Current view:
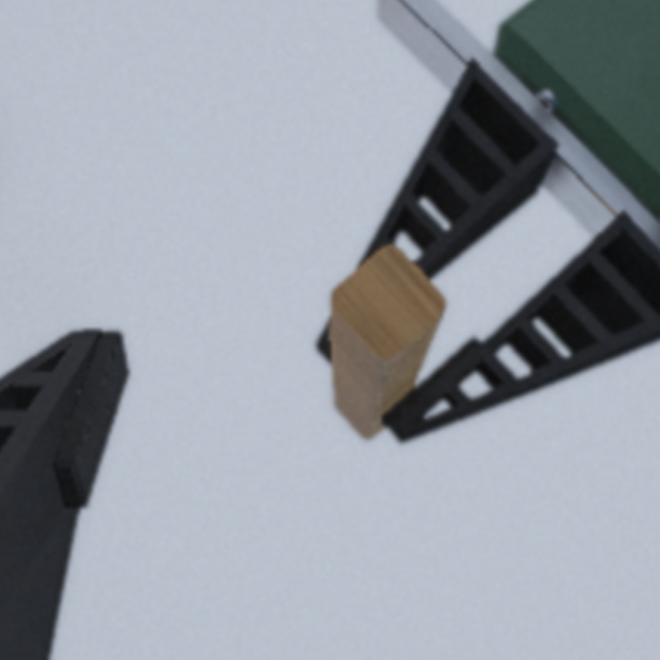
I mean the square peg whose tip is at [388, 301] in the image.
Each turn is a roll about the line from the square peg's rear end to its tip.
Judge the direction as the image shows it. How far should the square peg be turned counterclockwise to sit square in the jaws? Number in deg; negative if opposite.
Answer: 0
